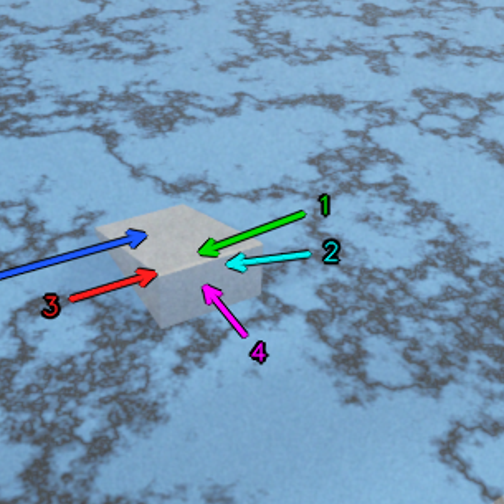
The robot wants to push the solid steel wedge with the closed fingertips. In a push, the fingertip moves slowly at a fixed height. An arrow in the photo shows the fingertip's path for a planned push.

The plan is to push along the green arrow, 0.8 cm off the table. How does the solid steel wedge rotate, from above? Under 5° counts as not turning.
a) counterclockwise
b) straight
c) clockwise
b
